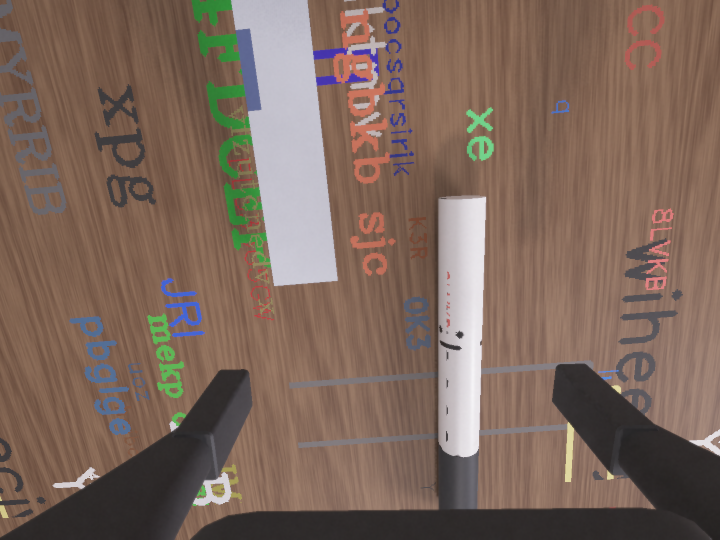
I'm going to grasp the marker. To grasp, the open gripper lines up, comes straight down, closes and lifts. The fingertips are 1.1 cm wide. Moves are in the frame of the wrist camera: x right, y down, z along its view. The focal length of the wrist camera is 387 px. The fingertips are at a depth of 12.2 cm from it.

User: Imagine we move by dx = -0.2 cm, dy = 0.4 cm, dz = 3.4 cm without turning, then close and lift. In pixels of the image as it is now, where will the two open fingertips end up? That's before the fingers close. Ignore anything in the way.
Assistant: [269, 373] and [506, 369]

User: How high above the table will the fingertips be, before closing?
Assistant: 0.4 cm

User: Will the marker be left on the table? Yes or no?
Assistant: No
